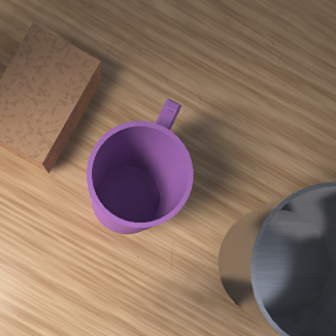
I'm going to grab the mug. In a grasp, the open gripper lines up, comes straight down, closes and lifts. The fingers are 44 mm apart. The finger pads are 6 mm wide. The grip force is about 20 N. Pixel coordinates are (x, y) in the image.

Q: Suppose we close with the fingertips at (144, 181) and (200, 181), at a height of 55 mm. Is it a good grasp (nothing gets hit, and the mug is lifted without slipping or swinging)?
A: Yes.
